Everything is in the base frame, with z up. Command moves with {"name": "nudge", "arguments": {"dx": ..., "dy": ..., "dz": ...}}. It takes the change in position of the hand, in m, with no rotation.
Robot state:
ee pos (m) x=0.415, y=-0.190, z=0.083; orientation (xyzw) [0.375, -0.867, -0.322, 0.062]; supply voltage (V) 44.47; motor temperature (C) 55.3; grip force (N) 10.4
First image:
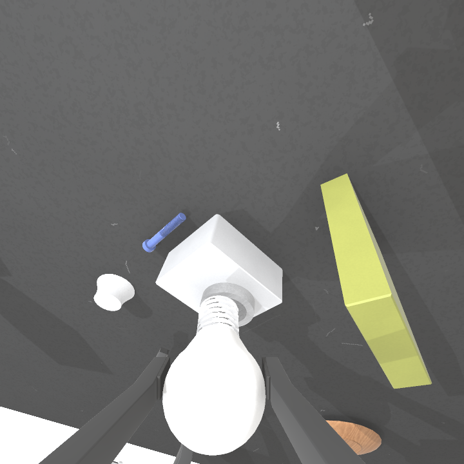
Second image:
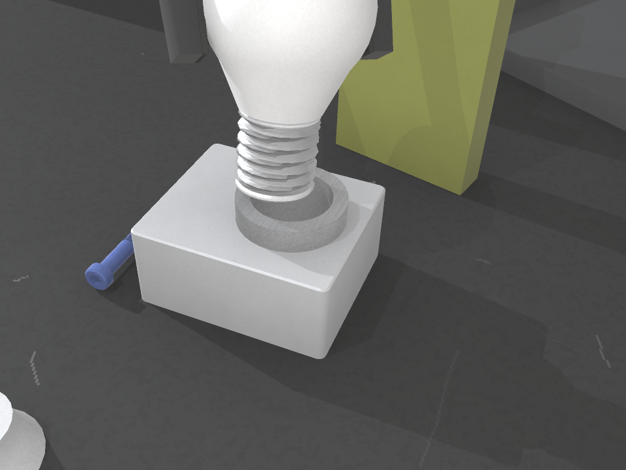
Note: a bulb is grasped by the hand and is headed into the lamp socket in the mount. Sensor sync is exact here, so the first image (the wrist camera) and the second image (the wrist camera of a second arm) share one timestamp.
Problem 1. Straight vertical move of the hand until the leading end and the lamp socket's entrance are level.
{"name": "nudge", "arguments": {"dx": 0.000, "dy": 0.000, "dz": -0.002}}
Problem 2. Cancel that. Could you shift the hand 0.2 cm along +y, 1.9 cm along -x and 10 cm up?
{"name": "nudge", "arguments": {"dx": -0.019, "dy": 0.002, "dz": 0.100}}
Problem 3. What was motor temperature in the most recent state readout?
55.3 C
